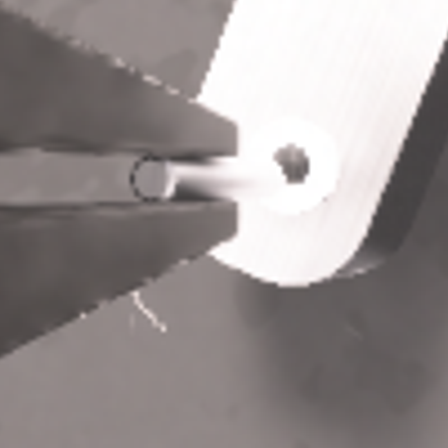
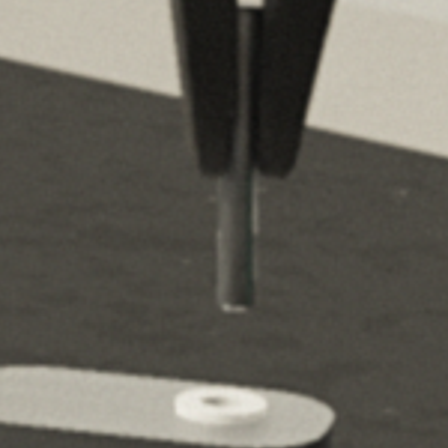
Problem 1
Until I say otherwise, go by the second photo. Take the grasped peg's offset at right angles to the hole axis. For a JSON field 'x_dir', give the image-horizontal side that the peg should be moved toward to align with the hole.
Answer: left
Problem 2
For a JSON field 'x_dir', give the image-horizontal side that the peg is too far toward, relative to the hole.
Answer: right
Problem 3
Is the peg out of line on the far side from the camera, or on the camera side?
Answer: On the far side from the camera, 0.9 mm.
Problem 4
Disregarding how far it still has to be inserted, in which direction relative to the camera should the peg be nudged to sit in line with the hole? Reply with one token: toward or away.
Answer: toward
